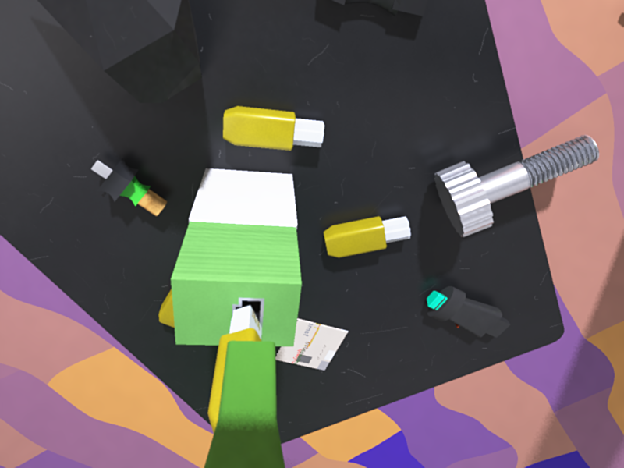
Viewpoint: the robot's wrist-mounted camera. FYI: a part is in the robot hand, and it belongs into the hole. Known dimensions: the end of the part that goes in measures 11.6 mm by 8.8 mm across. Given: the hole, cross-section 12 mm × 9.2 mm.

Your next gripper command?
Tilt the part's back end 2 degrees away from the viewer, pivoting on its leading end. Roll it 24 degrees clockwise, as seen from its back end. Shift the part 0.9 mm to the right and 1.9 mm toward the viewer. Then push it straight in.
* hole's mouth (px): (250, 312)
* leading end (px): (248, 318)
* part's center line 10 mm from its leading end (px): (246, 337)
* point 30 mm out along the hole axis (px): (246, 378)
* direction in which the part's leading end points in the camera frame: [-0.06, -0.48, 0.87]
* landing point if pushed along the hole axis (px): (248, 316)
